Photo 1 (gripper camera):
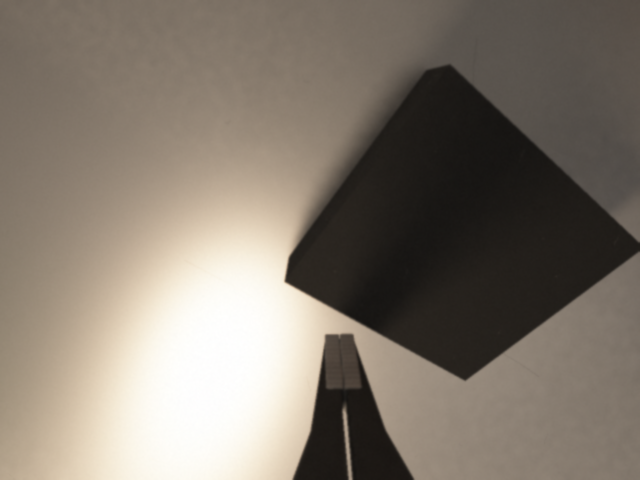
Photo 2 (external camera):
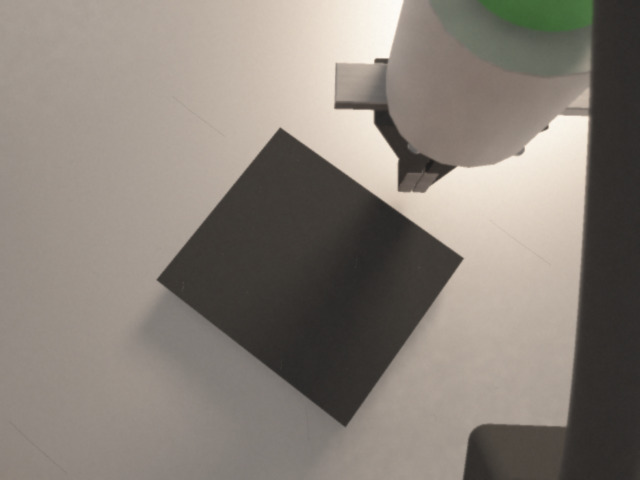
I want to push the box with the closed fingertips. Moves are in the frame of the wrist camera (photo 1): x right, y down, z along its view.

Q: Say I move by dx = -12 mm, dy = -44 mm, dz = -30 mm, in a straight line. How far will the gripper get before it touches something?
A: About 15 mm

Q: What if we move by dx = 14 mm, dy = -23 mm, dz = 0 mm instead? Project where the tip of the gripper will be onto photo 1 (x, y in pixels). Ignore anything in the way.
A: (365, 302)

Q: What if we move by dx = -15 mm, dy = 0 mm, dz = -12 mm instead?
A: (309, 354)
